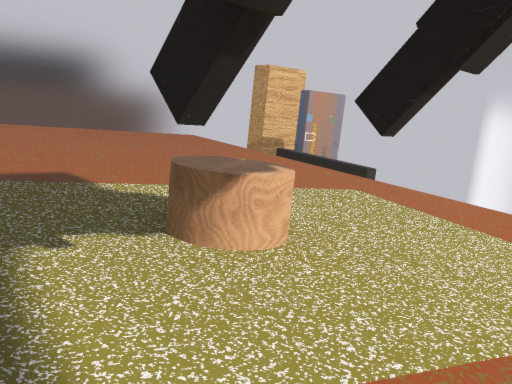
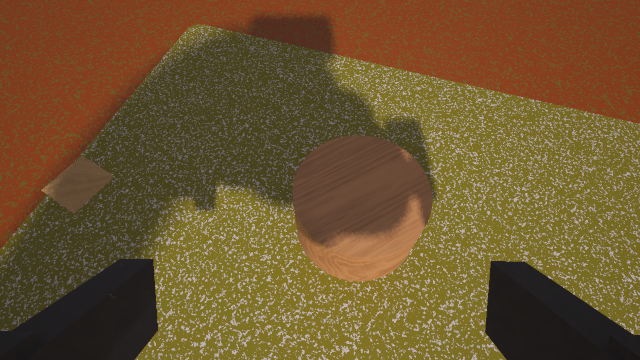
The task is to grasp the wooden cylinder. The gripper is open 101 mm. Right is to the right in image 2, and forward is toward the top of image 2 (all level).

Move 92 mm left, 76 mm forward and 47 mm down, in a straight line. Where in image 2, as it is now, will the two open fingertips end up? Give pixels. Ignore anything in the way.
(52, 168) and (242, 169)

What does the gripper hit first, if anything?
The wooden cylinder

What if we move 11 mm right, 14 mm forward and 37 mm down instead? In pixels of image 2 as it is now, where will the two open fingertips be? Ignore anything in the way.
(226, 281) and (469, 282)

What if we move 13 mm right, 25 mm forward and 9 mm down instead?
(218, 231) and (497, 232)
